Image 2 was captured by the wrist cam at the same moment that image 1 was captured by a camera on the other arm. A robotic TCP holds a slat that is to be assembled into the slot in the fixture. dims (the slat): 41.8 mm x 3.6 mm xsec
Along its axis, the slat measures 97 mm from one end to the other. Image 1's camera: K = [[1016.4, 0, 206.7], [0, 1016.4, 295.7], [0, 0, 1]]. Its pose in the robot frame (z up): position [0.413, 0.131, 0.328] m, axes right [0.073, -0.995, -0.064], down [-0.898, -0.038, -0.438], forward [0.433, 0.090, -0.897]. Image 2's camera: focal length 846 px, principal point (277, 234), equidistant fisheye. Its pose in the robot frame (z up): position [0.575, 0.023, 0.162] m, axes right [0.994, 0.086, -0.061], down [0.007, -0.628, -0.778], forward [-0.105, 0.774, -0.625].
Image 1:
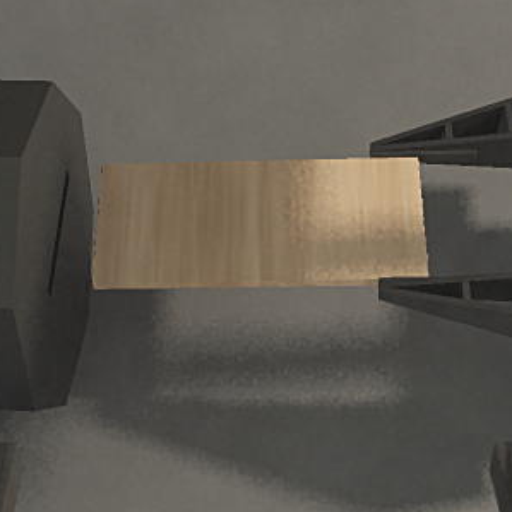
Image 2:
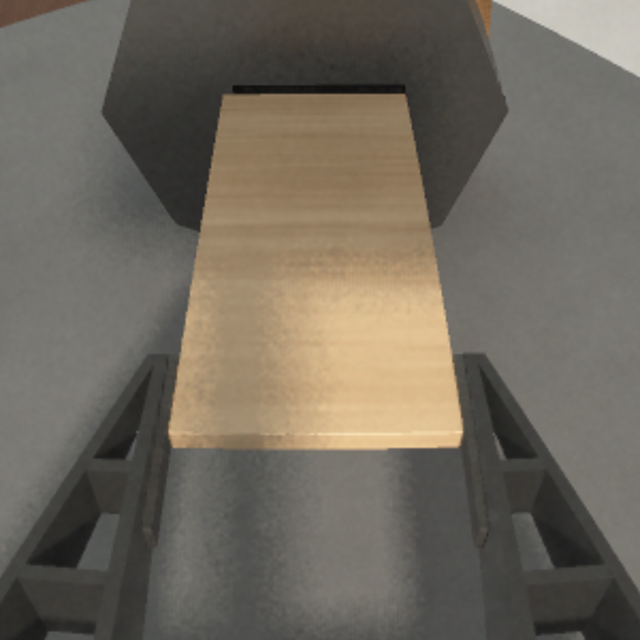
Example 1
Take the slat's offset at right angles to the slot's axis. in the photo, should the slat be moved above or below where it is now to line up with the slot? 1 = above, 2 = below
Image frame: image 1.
2
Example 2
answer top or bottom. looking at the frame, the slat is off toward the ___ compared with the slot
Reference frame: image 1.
top
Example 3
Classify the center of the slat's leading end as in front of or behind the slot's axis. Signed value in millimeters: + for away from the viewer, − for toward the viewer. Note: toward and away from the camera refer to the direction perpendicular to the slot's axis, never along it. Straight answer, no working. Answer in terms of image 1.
-4.9
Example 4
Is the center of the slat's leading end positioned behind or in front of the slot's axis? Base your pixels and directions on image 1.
In front
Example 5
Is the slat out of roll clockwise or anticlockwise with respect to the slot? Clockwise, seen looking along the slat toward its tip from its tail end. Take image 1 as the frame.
Clockwise
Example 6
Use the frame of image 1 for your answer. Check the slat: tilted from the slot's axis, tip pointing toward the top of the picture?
No
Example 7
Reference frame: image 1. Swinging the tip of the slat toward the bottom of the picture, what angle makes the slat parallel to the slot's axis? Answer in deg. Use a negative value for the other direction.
-3
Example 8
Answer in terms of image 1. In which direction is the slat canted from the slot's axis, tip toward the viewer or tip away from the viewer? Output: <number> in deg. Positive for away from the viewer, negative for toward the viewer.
-1
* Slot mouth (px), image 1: (58, 231)
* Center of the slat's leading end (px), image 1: (97, 224)
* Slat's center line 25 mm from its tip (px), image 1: (180, 223)
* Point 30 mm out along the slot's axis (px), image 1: (155, 234)
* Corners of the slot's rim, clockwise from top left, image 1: (66, 168), (69, 176), (50, 297), (47, 290)
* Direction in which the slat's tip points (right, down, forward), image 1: [-1.00, 0.01, 0.07]
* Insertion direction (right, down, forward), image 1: [-1.00, -0.04, 0.09]
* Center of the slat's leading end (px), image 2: (314, 100)
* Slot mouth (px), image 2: (319, 93)
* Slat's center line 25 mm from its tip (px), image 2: (314, 160)
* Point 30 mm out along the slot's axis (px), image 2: (313, 160)
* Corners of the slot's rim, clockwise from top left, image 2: (232, 85), (406, 84), (406, 101), (234, 102)
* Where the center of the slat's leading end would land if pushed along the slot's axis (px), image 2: (316, 73)
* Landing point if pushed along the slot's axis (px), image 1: (55, 223)
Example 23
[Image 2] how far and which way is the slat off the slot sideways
1.0 mm left
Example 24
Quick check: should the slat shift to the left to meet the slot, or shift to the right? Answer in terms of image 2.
It should shift to the right.
